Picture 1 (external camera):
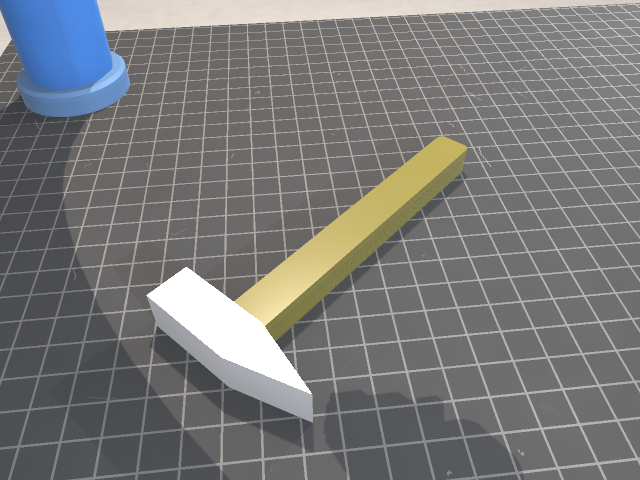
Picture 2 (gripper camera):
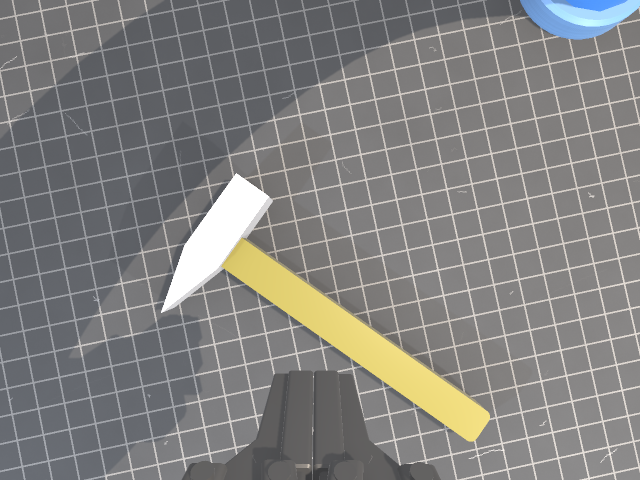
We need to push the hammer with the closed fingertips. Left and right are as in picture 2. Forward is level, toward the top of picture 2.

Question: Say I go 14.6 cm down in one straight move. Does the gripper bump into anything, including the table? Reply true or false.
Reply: false
